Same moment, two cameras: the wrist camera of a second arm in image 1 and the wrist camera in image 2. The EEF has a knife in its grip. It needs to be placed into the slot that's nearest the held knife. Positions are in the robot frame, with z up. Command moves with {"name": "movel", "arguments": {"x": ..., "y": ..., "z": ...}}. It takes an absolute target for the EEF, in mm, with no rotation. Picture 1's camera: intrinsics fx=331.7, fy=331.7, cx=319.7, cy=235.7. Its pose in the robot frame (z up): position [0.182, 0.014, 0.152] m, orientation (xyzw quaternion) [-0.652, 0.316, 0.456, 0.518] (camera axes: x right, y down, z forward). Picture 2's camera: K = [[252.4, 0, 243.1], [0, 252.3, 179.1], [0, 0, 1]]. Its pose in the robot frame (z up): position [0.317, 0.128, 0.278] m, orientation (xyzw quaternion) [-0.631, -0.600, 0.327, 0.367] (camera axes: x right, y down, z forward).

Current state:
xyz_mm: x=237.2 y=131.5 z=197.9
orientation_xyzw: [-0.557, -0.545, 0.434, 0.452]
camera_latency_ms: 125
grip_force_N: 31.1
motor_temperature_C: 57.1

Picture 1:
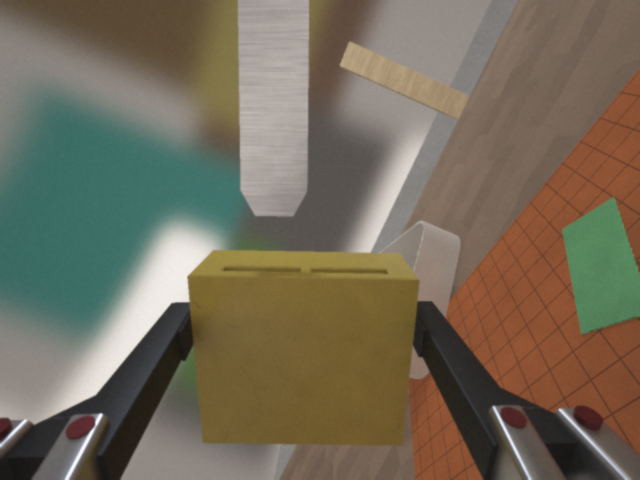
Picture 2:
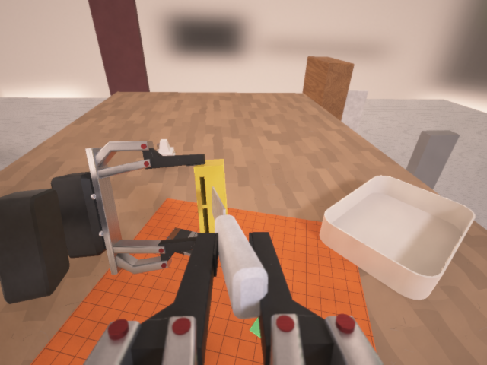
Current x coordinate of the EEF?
237.2

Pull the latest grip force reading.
31.1 N
